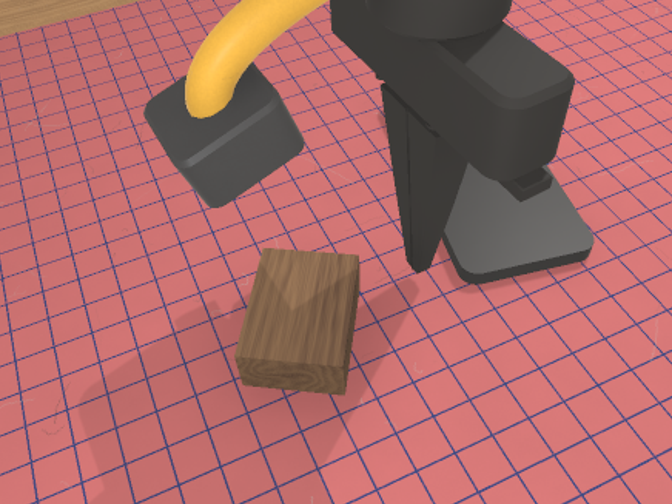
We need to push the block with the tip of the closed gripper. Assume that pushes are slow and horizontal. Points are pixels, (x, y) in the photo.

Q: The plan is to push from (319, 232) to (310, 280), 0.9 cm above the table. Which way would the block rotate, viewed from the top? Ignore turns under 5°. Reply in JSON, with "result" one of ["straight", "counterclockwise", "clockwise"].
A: {"result": "straight"}
